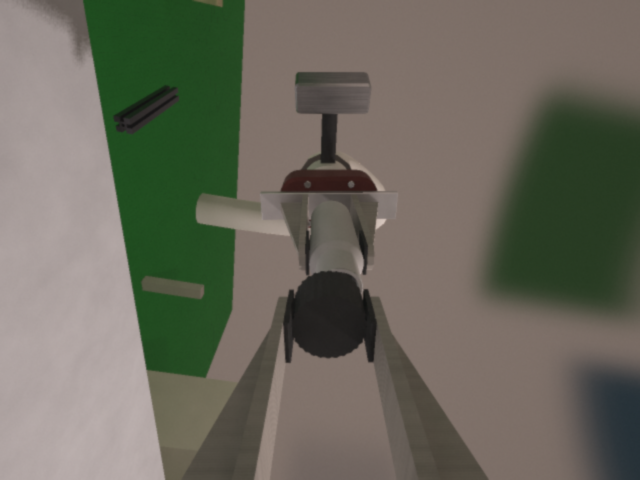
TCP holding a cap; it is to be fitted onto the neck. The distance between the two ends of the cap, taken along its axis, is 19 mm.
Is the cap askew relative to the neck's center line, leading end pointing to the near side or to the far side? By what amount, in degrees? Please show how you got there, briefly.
Leading end at (328, 300)
10 mm back along its center line: (328, 314)
If it were straight, that would be at (329, 314)
The difference has a component of 0.6 px to the near side
At about 2.11 px/mm, that's 0.6 / 2.11 = 0.3 mm
Its back end leans asin(0.3 / 10) = 2° that way, so its leading end points to the far side
Final answer: 2° to the far side

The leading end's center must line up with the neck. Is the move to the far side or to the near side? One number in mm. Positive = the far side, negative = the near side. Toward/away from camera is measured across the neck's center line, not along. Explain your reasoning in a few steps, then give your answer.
Leading end at (328, 300), neck at (339, 289)
Gap along the axis ≈ 14.8 mm
Pushed straight on, it lands at (327, 281)
Its miss has a component of 8.5 px to the near side
Scale that way ≈ 1.86 px/mm
Offset = 8.5 / 1.86 = 4.6 mm
Final answer: +4.6

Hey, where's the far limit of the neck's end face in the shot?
(341, 307)

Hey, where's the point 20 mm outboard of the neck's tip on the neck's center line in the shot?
(342, 315)

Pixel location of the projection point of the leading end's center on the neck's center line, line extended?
(341, 307)
